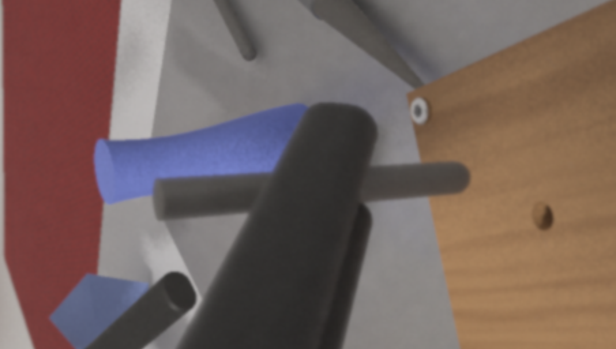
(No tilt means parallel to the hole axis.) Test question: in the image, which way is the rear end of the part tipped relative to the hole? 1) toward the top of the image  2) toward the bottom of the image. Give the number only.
1

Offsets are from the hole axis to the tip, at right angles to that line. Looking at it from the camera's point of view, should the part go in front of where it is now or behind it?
behind

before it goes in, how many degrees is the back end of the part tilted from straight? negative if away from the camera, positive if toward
-3°

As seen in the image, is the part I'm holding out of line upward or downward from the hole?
upward

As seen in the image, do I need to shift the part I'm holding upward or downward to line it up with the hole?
downward

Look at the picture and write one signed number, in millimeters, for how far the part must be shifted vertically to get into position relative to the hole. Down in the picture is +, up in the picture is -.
+10.0 mm
